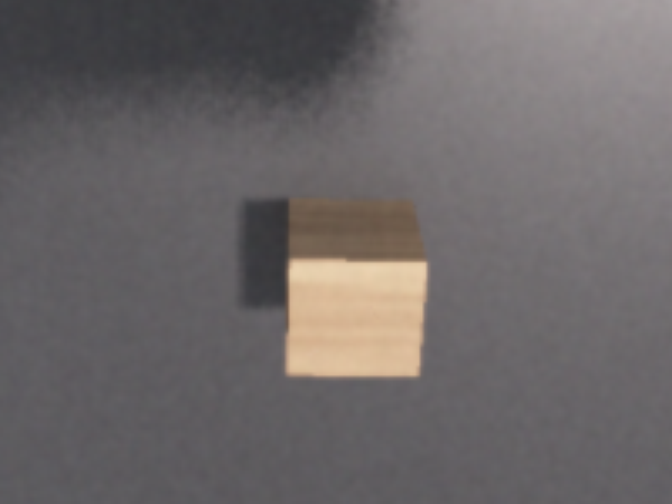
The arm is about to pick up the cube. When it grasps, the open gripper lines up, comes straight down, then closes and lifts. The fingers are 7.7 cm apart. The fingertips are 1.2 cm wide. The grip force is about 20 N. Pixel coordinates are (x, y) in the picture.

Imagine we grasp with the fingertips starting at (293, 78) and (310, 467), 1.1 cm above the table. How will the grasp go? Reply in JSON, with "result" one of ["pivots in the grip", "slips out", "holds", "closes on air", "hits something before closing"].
{"result": "holds"}
